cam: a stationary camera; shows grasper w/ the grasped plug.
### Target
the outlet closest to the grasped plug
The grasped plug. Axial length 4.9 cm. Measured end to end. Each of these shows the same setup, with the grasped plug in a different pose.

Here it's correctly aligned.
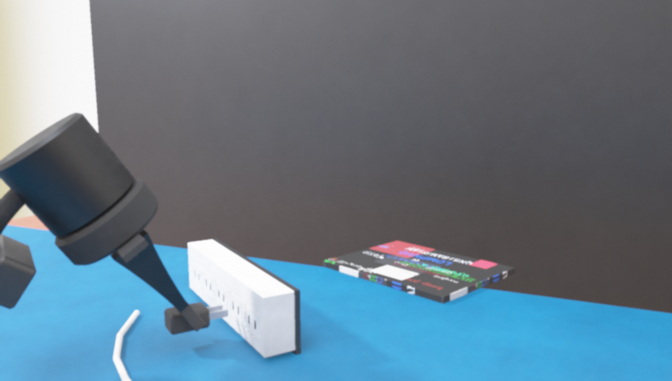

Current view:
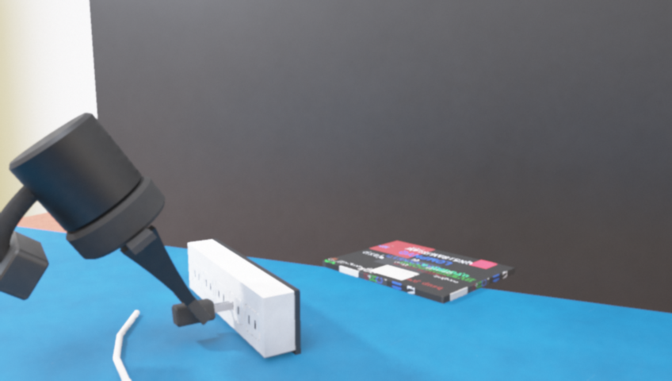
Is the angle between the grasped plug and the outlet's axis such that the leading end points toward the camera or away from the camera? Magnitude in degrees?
5° toward

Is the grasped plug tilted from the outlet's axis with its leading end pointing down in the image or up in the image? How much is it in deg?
0°

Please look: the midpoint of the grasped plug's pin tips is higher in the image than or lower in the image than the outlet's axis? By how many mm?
4 mm higher
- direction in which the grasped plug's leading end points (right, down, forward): [0.89, -0.11, 0.44]

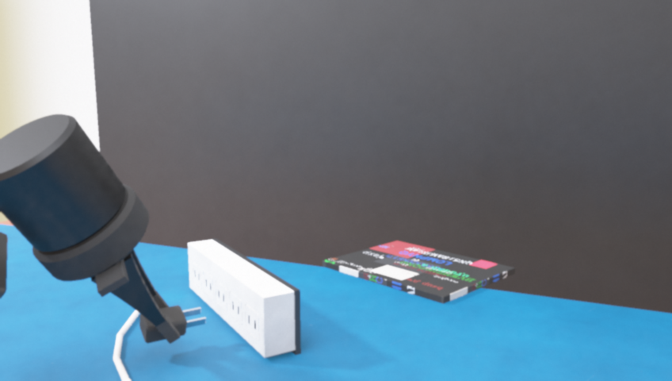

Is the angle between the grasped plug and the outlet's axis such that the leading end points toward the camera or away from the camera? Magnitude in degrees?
1° away

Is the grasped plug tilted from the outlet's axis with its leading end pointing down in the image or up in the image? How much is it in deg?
0°

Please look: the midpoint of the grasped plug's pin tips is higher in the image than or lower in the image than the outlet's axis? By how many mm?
1 mm lower
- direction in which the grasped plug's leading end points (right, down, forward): [0.85, -0.09, 0.52]

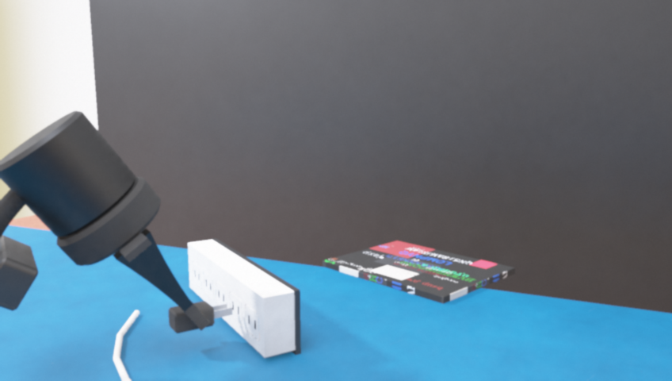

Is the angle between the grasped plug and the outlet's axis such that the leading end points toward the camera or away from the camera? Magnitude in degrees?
0°

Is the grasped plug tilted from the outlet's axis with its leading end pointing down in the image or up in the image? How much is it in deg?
0°

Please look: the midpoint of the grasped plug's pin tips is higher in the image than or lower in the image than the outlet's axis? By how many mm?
0 mm
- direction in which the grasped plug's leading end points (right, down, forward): [0.86, -0.08, 0.51]

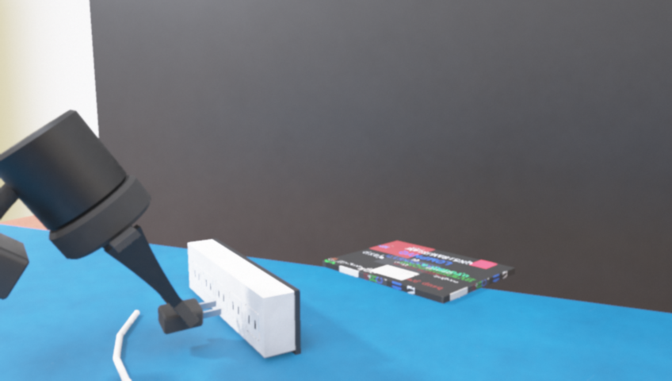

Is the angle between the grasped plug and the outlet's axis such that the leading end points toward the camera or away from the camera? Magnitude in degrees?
1° toward

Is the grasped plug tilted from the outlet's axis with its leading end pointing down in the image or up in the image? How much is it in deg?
2° up

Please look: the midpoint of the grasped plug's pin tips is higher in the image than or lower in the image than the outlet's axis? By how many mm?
4 mm higher
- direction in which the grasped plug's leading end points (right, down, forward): [0.85, -0.11, 0.51]

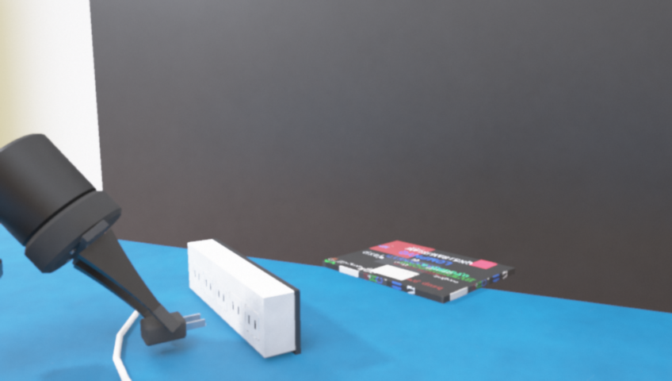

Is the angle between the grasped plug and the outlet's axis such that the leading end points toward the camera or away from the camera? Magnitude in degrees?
0°

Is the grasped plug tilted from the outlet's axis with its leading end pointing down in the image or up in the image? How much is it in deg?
0°

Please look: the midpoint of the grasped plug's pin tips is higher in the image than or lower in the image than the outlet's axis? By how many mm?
4 mm lower
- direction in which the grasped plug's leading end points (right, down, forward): [0.85, -0.09, 0.51]

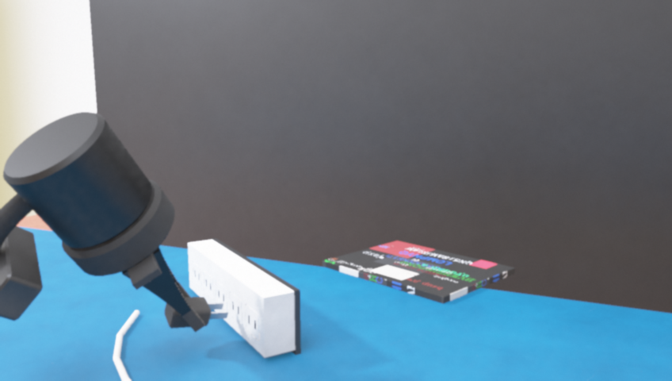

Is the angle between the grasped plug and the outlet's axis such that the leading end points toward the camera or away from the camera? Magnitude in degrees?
5° away

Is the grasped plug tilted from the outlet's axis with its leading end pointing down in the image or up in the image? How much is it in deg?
8° down

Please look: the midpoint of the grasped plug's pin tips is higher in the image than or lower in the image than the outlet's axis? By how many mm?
0 mm
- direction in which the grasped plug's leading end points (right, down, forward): [0.83, 0.07, 0.55]

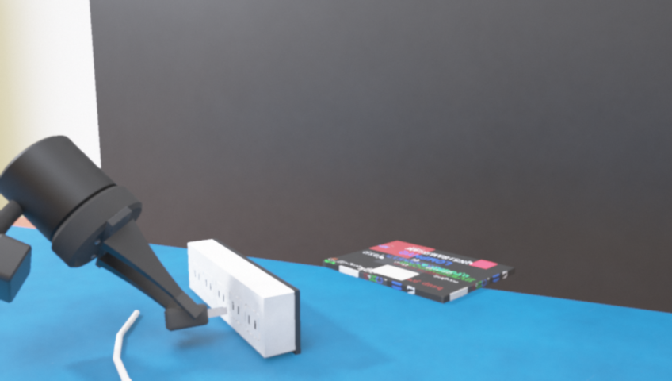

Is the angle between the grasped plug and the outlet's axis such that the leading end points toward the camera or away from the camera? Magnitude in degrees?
5° toward

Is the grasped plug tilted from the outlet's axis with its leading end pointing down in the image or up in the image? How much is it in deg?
2° down

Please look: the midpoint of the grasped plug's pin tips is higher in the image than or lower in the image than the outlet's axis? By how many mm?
0 mm
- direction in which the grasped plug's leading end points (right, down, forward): [0.90, -0.08, 0.43]
